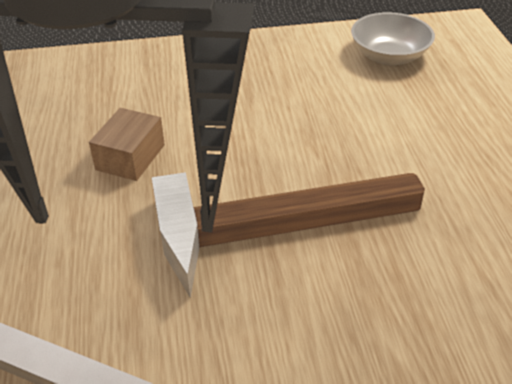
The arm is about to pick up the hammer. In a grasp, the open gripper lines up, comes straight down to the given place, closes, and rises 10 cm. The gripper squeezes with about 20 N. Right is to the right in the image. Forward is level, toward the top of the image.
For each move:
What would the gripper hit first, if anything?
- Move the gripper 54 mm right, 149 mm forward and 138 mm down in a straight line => The hammer
